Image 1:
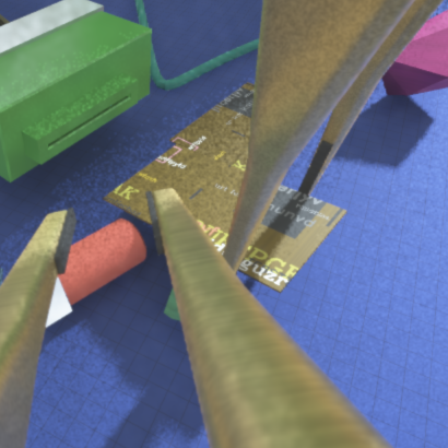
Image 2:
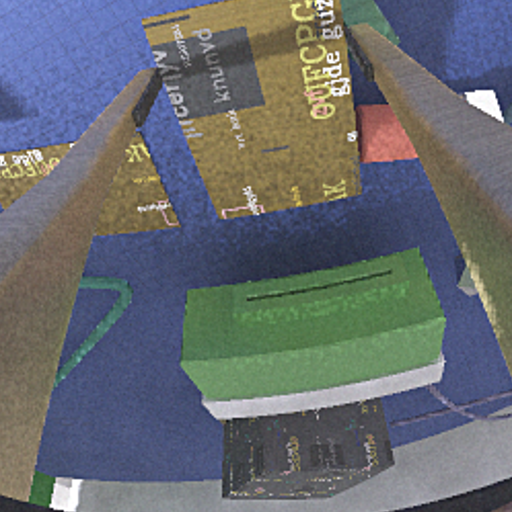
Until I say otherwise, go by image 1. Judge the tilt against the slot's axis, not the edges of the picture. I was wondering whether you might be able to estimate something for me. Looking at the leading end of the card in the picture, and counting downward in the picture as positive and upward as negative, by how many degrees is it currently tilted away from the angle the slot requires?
+4.1°
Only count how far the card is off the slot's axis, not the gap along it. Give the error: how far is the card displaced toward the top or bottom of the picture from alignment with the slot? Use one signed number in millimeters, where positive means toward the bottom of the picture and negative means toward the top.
+9.8 mm
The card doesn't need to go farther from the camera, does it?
No, it doesn't.
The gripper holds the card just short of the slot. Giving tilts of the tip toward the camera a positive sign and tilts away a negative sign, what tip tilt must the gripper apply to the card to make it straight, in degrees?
+4.4°
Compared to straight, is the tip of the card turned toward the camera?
No
